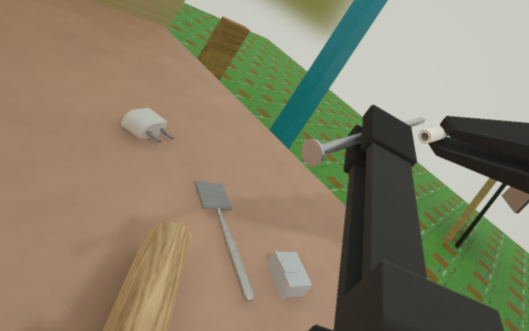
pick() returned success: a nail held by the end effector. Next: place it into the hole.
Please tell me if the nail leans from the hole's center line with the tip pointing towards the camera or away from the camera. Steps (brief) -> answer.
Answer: If it were straight, the nail would be seen about 18° from end-on
It's seen about 24° from end-on
Its tail end leans 24 - 18 = 6° away from the camera, so its tip points towards the camera
Answer: Towards

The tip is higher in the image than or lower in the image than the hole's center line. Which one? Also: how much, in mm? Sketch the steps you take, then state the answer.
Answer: Tip at (425, 119), hole at (424, 136)
Gap along the axis ≈ 0.2 mm
Pushed straight in, it lands at (425, 119)
Its miss has a component of 17.2 px up in the image
Scale that way ≈ 2.22 px/mm
Offset = 17.2 / 2.22 = 7.7 mm
Answer: Higher, 7.7 mm

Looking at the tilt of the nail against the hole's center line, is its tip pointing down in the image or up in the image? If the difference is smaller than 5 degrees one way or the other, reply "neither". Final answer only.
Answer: neither

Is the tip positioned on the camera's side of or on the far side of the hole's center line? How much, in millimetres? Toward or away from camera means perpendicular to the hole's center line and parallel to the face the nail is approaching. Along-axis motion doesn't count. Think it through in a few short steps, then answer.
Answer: Tip at (425, 119), hole at (424, 136)
Gap along the axis ≈ 0.2 mm
Pushed straight in, it lands at (425, 119)
Its miss has a component of 4.3 px towards the camera
Scale that way ≈ 2.11 px/mm
Offset = 4.3 / 2.11 = 2.0 mm
Answer: Camera's side, 2.0 mm
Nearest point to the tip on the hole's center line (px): (424, 136)
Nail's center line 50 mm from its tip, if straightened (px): (375, 124)
